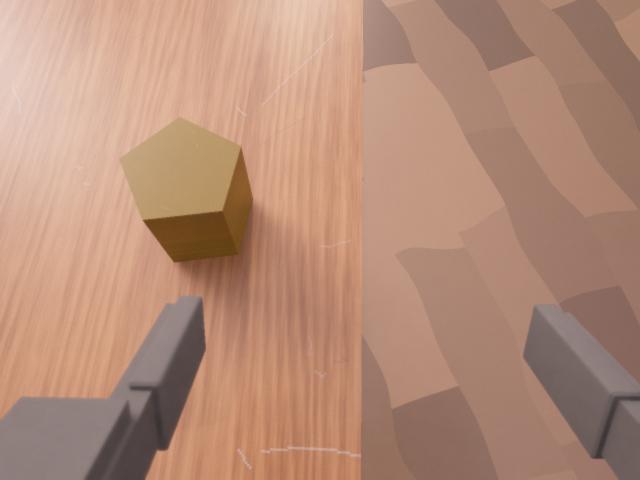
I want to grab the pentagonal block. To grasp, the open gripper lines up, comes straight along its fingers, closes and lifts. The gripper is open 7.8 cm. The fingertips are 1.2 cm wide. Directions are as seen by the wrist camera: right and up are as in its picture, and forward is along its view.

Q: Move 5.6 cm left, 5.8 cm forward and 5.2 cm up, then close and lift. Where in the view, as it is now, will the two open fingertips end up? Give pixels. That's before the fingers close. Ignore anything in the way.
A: (91, 151) and (305, 157)

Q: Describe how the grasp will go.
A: It's held firmly, and lifts cleanly.
